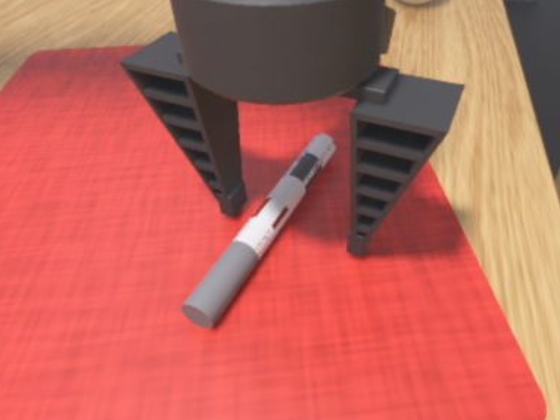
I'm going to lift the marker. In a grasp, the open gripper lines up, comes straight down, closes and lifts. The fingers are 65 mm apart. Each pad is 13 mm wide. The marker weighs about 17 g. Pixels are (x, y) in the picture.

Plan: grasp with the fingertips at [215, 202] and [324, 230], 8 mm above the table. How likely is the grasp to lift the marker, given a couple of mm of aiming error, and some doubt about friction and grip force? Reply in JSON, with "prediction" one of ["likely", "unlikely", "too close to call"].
{"prediction": "too close to call"}
